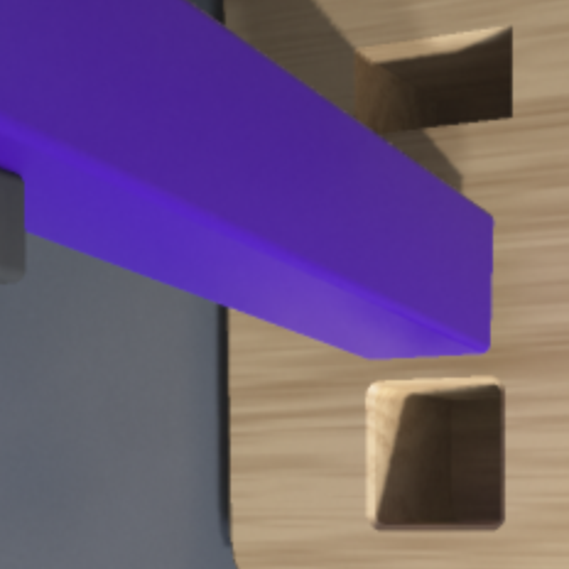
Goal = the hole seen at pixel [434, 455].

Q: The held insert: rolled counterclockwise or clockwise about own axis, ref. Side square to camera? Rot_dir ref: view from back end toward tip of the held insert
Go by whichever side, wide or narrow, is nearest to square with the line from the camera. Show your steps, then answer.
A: Across its tip, its midline runs from [425, 356] to [429, 217]
Square to the camera, that would run from [395, 350] to [459, 222]
So it's rolled about 28° counterclockwise
=> Counterclockwise
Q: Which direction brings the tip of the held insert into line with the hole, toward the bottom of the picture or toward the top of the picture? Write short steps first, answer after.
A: Tip at [427, 287], hole at [434, 455]
Gap along the axis ≈ 4.3 mm
Pushed straight in, it lands at [439, 291]
Its miss has a component of 161.7 px toward the top of the picture
Scale that way ≈ 6.92 px/mm
Offset = 161.7 / 6.92 = 23.4 mm
=> Down
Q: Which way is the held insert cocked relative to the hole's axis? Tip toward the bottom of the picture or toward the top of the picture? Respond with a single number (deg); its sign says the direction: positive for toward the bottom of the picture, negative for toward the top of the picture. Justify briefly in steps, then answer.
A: Tip at [427, 287]
50 mm back along its center line: [231, 185]
If it were straight, that would be at [235, 223]
The difference has a component of 37.0 px toward the top of the picture
At about 9.37 px/mm, that's 37.0 / 9.37 = 3.9 mm
Its back end leans asin(3.9 / 50) = 4° that way, so its tip points toward the bottom of the picture
=> 4
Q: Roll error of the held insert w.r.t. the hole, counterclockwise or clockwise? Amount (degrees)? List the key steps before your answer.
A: Across its tip, its midline runs from [425, 356] to [429, 217]
Matched to the hole, that would run from [425, 356] to [429, 217]
So it's rolled about 0°
=> 0 degrees
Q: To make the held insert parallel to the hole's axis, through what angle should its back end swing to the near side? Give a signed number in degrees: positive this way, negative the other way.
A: 2
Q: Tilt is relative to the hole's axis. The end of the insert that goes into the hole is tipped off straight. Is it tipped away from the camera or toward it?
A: toward
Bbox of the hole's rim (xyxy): [371, 382, 499, 524]
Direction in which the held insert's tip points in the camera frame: [0.40, 0.05, 0.92]
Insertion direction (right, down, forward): [0.39, -0.03, 0.92]
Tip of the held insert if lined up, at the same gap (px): [422, 454]
